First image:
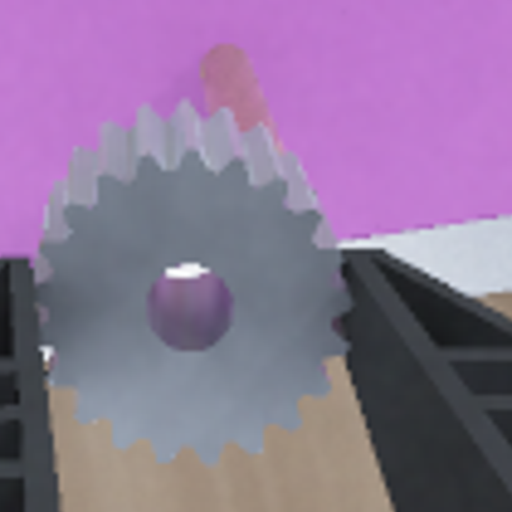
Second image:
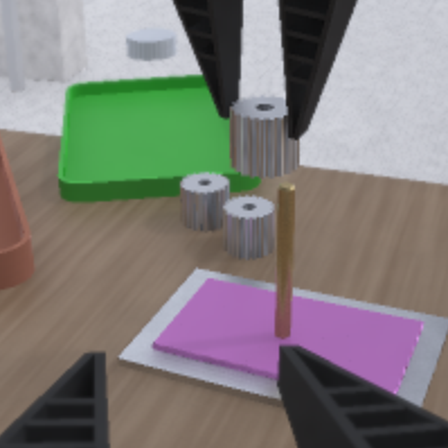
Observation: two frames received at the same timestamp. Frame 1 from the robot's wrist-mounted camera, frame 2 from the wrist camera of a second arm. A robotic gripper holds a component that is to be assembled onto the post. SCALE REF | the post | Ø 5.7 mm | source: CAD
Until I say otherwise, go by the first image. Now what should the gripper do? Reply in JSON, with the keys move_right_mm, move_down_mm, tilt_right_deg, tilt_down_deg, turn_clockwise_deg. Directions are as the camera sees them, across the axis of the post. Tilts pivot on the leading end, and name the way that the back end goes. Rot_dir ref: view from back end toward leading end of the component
{"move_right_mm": 6.2, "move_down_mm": -3.2, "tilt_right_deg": 0, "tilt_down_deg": 0, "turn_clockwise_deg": 0}
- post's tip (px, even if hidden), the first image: [258, 180]
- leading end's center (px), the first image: [182, 239]
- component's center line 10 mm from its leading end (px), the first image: [186, 273]
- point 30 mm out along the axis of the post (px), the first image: [287, 280]
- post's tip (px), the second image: [286, 185]
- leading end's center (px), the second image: [264, 164]
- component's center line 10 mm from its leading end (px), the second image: [264, 134]
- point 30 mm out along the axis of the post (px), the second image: [287, 94]
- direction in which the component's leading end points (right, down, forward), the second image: [0.07, 0.91, 0.42]
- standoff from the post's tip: 0.70 cm
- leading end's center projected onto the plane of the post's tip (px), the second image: [264, 184]
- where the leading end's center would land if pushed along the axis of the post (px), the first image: [180, 218]
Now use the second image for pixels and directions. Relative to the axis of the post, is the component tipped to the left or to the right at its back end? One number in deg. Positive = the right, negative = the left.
0
